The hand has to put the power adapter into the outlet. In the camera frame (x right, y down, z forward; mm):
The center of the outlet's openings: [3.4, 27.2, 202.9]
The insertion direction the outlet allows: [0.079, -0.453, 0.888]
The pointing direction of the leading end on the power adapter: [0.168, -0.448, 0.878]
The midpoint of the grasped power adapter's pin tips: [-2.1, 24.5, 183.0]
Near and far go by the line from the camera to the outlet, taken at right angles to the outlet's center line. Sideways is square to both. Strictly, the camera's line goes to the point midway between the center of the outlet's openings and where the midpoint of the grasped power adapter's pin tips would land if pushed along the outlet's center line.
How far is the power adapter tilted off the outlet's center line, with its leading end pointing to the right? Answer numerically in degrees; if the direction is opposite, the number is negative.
5
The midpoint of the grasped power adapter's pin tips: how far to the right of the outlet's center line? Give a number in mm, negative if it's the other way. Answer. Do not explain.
-5.4
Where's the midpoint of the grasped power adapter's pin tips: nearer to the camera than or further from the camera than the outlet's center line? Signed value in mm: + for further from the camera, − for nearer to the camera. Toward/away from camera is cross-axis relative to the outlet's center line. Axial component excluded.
-10.9
